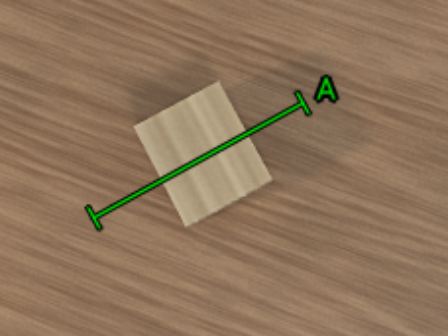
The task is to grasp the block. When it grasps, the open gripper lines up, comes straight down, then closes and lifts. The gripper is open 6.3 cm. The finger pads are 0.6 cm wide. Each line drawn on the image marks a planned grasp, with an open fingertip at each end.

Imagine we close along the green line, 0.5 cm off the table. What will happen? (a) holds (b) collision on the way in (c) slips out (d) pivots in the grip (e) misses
a
